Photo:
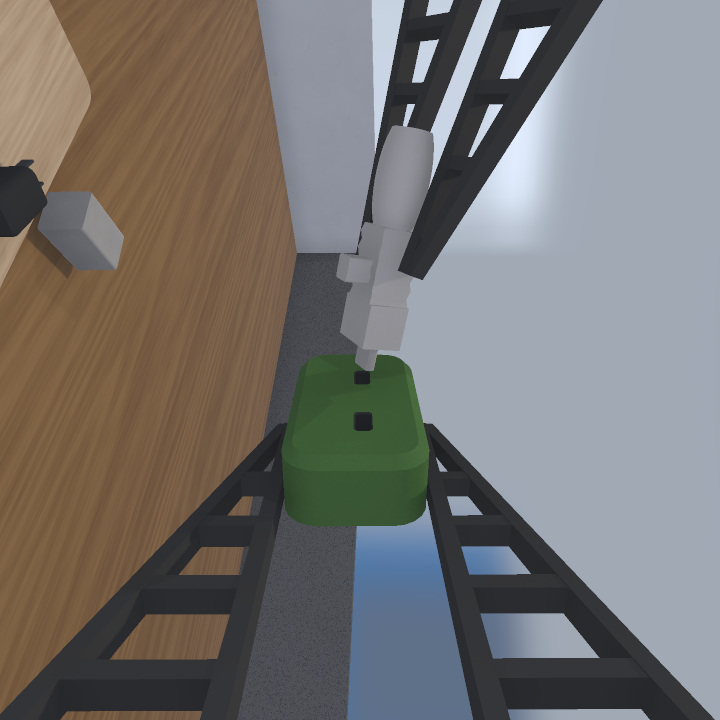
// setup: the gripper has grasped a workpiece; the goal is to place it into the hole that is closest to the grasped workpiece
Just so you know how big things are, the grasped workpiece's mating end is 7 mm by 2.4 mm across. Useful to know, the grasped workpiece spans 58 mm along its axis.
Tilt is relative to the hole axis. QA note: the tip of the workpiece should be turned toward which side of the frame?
Right
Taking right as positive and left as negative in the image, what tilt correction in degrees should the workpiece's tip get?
11°
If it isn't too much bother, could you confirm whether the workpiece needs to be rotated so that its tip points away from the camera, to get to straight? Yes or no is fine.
Yes
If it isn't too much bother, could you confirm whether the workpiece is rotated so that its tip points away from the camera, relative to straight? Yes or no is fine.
No
